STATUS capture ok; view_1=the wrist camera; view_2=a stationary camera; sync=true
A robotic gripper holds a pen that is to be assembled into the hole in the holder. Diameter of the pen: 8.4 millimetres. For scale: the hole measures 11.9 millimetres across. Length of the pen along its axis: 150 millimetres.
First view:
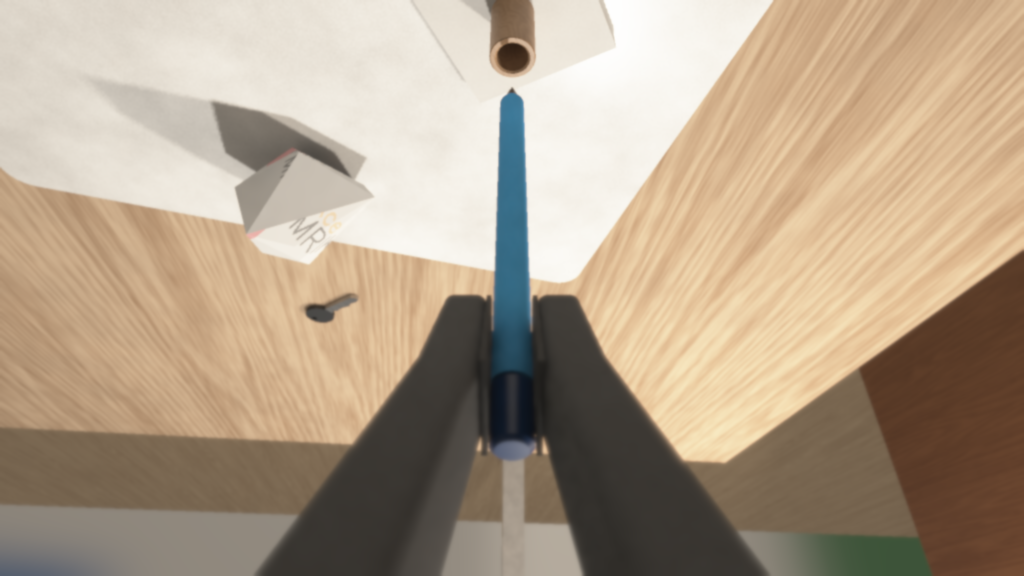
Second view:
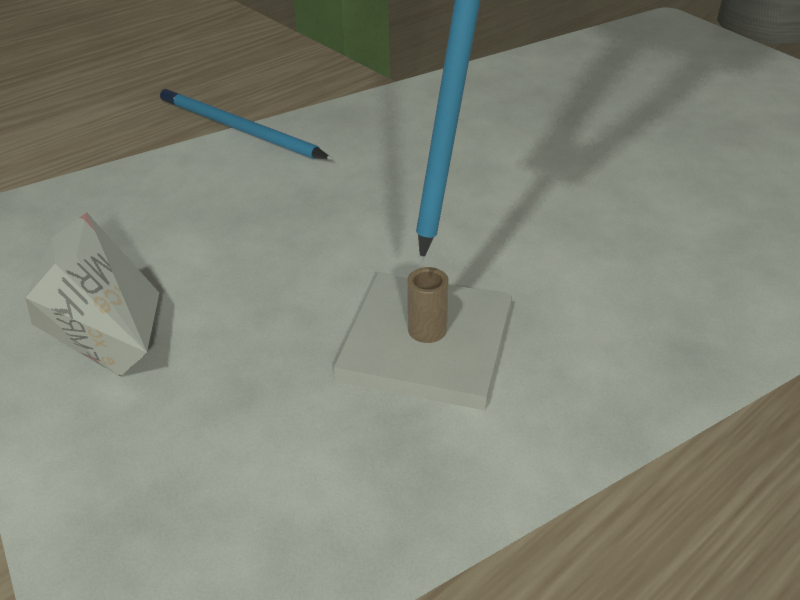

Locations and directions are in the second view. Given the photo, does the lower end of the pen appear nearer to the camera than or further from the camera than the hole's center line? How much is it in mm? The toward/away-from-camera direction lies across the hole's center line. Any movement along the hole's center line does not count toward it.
nearer, 3.1 mm
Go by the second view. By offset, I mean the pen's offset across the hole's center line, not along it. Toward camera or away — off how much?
3.1 mm toward the camera.
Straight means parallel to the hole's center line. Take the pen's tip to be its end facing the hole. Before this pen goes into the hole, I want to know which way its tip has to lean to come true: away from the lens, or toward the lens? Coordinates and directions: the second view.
Away from the lens
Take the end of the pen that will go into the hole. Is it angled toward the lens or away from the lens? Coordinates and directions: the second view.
Toward the lens
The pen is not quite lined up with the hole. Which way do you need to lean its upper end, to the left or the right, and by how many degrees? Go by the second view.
To the left, 9°
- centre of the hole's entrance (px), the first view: [512, 58]
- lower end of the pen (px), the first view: [512, 87]
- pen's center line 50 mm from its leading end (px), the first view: [512, 159]
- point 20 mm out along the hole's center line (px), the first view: [512, 93]
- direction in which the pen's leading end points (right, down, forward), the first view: [0.00, -0.68, 0.73]
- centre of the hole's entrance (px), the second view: [428, 279]
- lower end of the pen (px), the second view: [421, 262]
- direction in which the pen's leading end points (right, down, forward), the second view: [-0.14, 0.85, 0.52]
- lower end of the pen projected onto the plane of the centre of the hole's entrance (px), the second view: [421, 284]
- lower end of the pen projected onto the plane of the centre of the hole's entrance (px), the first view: [512, 68]
